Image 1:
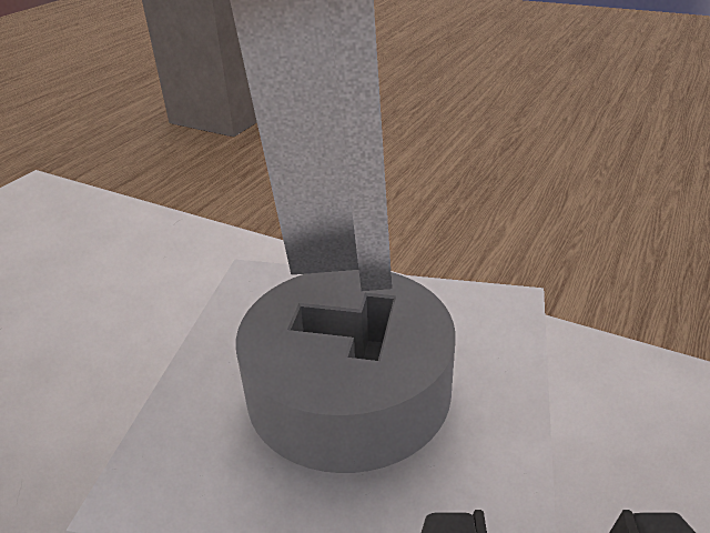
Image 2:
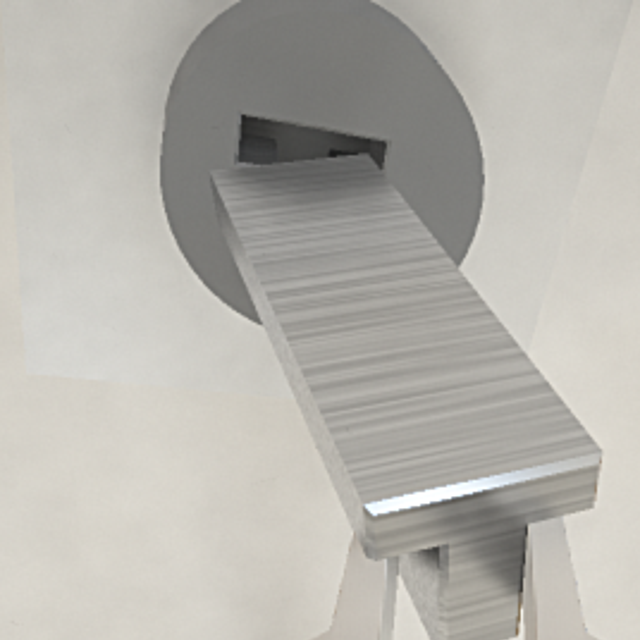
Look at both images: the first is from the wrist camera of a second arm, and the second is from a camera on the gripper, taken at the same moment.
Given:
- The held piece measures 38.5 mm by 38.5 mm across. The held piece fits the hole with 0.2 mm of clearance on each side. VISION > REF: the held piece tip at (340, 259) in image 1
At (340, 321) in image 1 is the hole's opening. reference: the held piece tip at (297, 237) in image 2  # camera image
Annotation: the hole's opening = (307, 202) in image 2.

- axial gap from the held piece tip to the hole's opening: 28 mm
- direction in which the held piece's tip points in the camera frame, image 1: [0.09, 0.71, 0.70]
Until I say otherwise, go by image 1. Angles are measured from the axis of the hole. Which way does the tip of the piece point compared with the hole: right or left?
Right
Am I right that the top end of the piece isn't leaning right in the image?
Yes
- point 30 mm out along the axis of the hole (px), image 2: (317, 244)
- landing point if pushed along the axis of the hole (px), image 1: (343, 313)
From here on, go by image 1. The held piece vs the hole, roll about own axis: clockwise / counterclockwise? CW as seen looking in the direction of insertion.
counterclockwise
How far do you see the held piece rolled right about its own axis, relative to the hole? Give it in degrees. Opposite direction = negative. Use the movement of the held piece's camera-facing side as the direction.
+13
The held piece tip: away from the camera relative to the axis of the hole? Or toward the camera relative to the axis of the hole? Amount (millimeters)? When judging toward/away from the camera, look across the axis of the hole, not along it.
away, 5 mm
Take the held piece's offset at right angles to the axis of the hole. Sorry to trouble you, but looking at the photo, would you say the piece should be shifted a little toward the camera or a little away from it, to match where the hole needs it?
toward
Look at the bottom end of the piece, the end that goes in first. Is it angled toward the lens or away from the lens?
away
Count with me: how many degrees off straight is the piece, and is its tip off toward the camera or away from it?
9 degrees, away from the camera.
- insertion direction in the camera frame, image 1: [0.04, 0.81, 0.58]
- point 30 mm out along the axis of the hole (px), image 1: (336, 262)
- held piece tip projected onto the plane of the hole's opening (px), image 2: (289, 197)
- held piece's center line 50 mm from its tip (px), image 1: (325, 154)
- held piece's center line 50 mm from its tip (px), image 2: (351, 333)
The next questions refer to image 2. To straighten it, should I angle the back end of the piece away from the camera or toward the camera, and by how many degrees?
Toward the camera, 4 degrees
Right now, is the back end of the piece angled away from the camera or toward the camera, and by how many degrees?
Away from the camera, 4 degrees
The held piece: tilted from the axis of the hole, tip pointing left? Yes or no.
yes
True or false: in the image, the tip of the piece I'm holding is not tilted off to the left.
False
